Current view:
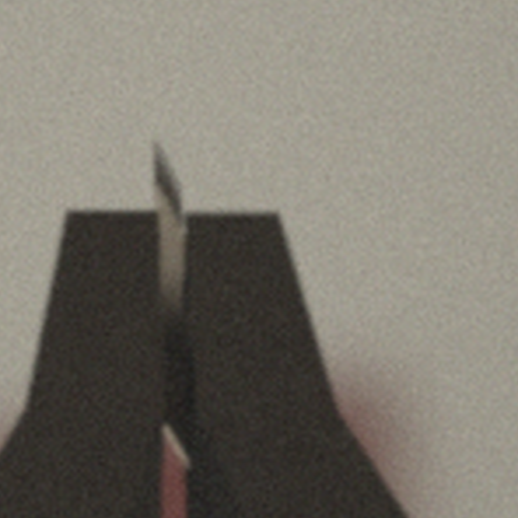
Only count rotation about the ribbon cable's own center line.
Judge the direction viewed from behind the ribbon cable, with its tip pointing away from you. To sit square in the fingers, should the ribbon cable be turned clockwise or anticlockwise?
clockwise
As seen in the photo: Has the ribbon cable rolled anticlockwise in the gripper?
yes
